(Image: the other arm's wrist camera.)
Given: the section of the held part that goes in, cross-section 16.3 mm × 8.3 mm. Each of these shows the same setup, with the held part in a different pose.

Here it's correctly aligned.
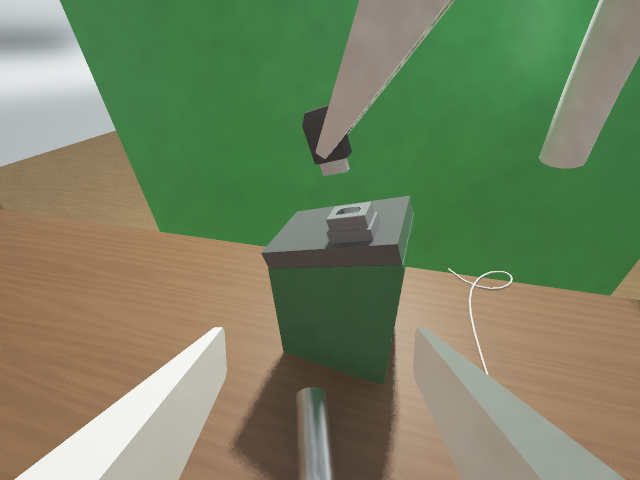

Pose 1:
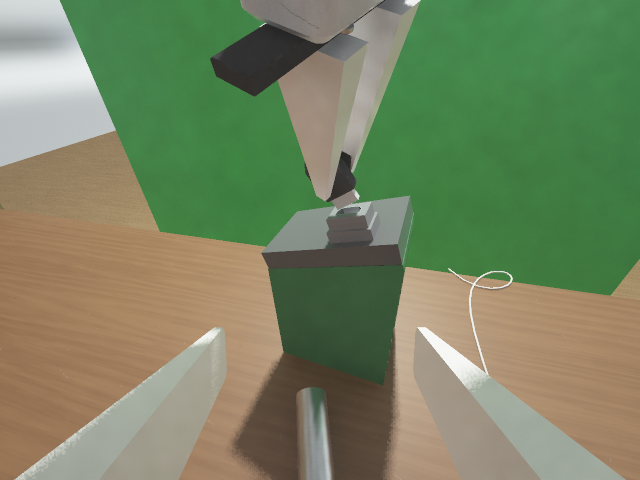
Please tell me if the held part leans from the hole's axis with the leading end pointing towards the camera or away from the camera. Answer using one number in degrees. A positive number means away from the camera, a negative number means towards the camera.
-1
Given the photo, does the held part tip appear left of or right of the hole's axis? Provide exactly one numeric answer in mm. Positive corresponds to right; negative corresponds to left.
+2

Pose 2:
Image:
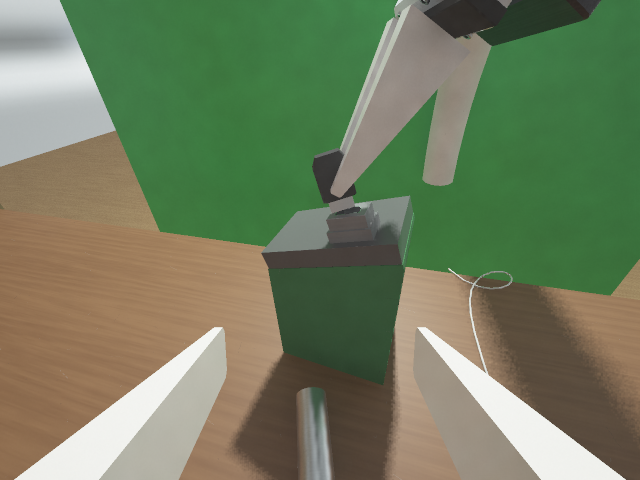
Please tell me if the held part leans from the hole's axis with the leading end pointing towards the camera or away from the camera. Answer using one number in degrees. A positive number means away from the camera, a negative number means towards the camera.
+1
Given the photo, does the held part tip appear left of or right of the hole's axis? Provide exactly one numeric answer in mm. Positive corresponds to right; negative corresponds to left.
-3

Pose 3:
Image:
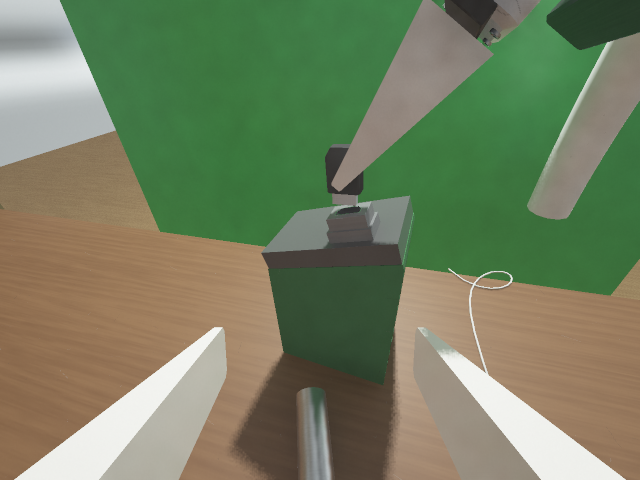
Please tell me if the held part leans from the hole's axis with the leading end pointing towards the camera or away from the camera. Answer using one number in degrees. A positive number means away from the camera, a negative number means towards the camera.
+5
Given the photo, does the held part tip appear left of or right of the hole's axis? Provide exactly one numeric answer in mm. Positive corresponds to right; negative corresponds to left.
0

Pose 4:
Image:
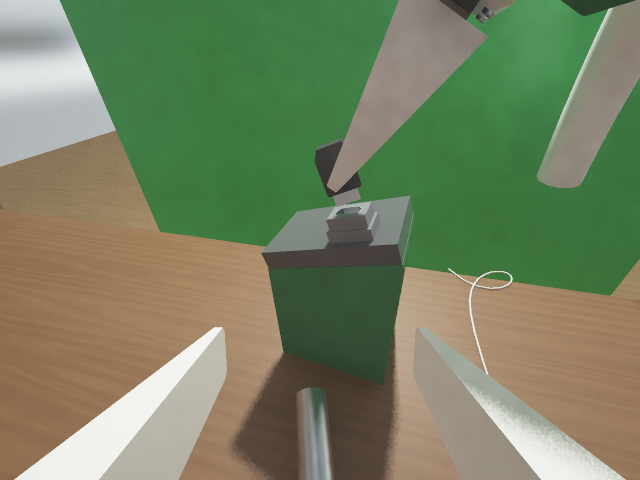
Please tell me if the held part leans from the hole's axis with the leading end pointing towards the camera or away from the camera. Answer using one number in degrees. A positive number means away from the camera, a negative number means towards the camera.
+1
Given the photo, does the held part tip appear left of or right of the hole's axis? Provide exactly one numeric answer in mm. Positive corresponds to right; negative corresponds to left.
+1

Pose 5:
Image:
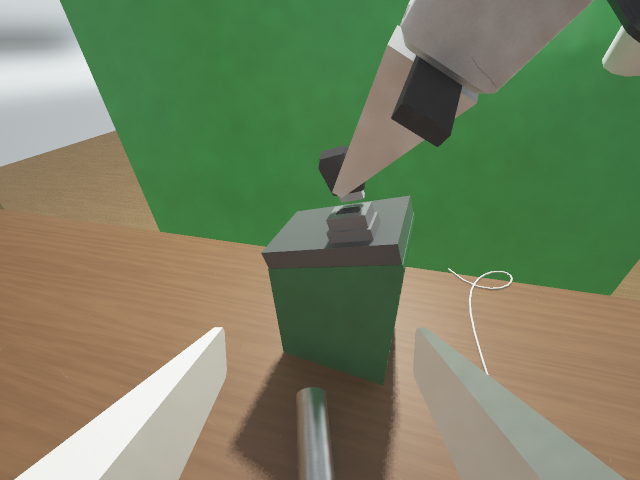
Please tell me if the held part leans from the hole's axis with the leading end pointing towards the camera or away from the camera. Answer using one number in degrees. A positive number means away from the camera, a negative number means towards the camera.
+19
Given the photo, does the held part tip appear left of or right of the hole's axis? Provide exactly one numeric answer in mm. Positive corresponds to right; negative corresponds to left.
+6

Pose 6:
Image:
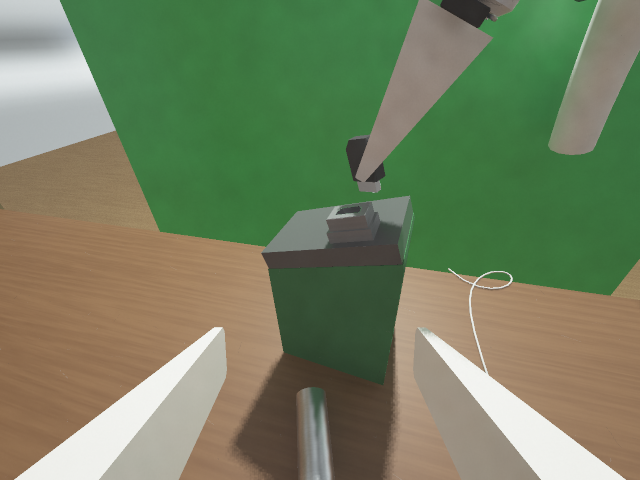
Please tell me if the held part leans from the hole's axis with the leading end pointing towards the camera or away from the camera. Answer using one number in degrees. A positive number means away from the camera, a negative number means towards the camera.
0
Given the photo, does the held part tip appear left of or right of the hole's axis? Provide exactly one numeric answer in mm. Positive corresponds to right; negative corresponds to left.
+19

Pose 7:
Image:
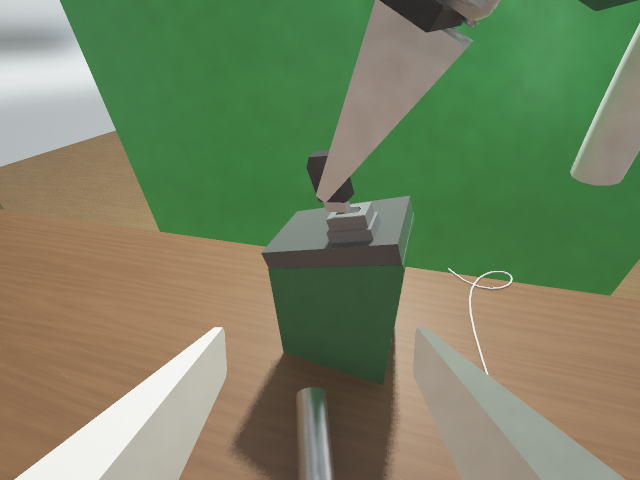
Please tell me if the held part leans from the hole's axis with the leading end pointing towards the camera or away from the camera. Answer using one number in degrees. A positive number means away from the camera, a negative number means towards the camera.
+6
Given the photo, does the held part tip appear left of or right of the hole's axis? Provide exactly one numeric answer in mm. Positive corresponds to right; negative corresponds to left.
-5
